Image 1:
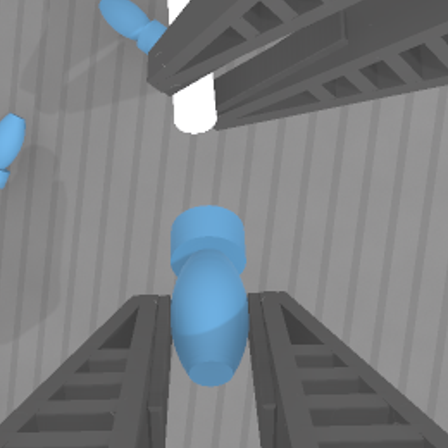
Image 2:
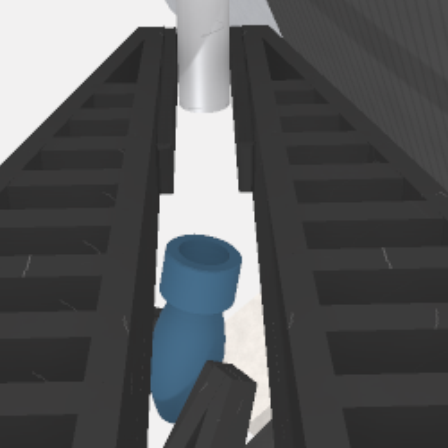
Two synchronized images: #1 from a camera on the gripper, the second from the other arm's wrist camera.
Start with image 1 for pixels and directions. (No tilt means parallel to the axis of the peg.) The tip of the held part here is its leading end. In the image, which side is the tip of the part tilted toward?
Right
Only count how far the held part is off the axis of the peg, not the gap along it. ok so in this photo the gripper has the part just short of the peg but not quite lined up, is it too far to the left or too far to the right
too far to the right
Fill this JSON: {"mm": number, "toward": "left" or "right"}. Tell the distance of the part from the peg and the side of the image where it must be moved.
{"mm": 1, "toward": "left"}
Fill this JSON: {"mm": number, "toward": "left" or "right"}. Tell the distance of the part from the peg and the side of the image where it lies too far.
{"mm": 1, "toward": "right"}
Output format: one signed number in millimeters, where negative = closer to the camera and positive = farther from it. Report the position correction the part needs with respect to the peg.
1
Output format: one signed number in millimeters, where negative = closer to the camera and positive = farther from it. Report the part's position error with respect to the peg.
-1
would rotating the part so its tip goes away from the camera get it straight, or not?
no
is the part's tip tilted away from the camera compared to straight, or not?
yes
